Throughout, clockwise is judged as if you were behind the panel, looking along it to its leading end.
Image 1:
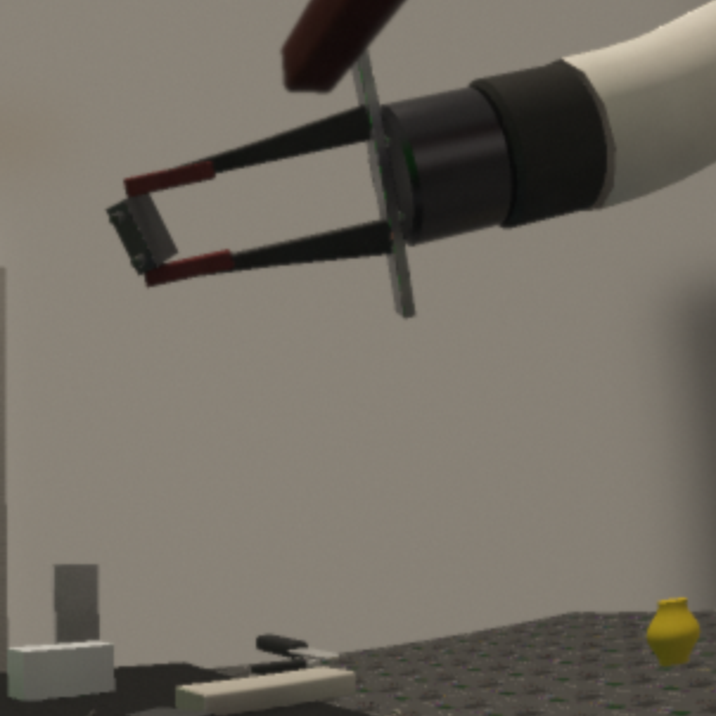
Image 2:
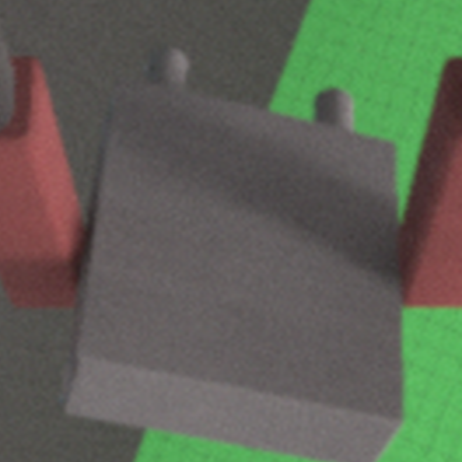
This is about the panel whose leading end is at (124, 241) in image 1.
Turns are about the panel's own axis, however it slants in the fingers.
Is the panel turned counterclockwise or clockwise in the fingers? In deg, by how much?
clockwise, 15.9°
